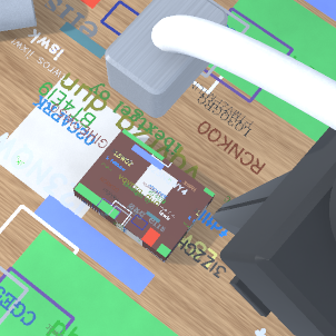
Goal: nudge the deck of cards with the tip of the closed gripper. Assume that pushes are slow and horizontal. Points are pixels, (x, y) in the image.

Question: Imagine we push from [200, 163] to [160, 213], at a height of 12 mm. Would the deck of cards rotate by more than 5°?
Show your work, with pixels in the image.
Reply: In the image, it goes mostly down.
The center of mass is at [143, 194].
The push's line passes right of the center of mass.
Pushing down, right of the center of mass, turns it clockwise.
Answer: Yes
